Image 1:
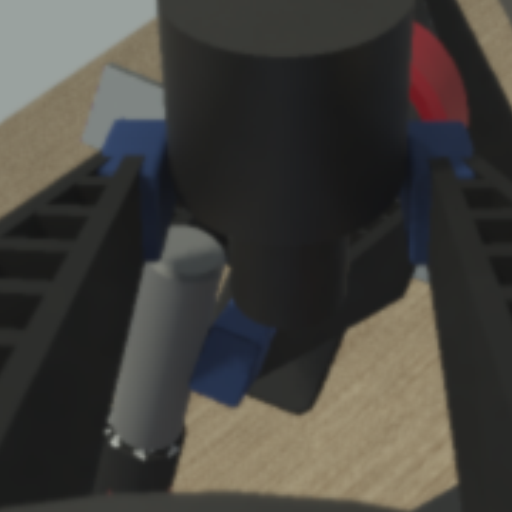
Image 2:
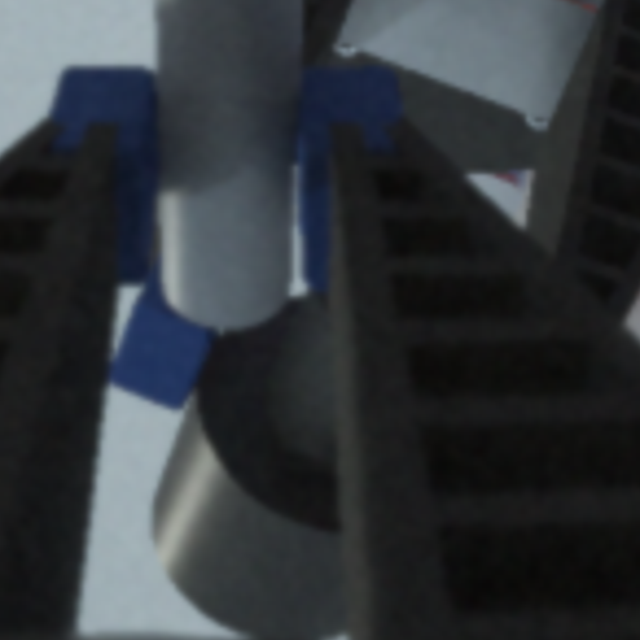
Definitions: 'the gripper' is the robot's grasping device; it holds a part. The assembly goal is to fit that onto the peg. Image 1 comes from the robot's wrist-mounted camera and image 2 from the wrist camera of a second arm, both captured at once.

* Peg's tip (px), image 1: [186, 249]
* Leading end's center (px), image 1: [289, 289]
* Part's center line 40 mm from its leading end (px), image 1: [286, 71]
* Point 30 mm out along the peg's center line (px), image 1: [222, 96]
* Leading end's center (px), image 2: [399, 286]
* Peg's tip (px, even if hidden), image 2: [228, 286]
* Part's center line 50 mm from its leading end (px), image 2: [286, 517]
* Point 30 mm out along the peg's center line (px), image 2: [228, 460]
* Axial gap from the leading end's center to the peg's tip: 2.5 mm
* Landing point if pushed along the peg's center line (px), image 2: [401, 270]
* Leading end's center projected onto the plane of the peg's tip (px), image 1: [285, 300]
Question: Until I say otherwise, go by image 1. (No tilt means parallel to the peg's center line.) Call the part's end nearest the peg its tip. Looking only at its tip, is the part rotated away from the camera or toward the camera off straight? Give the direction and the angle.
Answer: Away from the camera, 3°
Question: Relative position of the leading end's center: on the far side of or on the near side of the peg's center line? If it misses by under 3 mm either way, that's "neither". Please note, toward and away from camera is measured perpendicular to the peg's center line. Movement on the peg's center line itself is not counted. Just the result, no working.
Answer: Near side
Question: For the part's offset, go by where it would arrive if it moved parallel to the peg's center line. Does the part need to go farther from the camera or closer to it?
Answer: Farther from the camera, by 5.4 mm.
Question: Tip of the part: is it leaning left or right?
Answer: Right.
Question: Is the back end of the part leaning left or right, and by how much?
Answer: Left, 13°
